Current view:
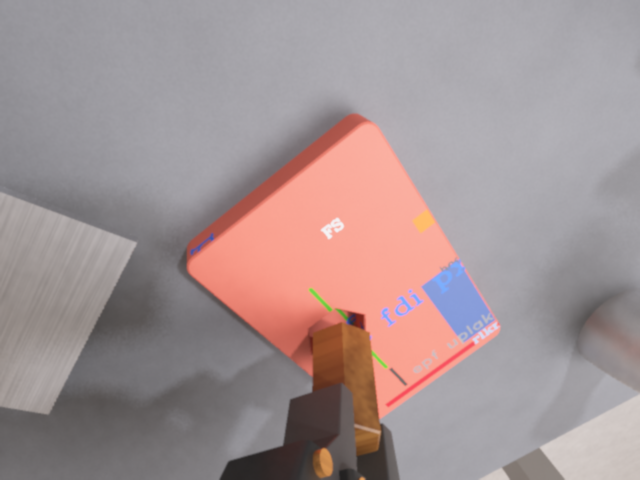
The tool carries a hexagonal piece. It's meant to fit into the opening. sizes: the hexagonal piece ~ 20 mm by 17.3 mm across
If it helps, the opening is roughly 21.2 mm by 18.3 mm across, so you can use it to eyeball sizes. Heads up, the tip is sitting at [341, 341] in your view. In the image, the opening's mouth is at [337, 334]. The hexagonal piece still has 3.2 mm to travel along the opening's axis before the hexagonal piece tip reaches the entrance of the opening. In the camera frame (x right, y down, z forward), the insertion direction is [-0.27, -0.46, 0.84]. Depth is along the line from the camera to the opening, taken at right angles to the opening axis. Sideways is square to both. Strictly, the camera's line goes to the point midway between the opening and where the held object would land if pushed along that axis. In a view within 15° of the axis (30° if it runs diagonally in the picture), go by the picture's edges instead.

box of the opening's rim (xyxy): [309, 309, 365, 358]
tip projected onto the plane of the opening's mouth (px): [337, 334]

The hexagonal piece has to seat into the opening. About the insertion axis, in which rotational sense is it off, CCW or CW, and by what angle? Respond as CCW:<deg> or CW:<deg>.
CW:2.8

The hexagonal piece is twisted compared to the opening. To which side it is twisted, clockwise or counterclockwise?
Clockwise

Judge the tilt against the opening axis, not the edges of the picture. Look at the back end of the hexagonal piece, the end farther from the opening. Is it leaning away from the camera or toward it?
Away

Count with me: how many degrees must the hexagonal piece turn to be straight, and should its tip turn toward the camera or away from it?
5.3 degrees, away from the camera.

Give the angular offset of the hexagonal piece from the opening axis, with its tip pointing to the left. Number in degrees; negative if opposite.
-18.2
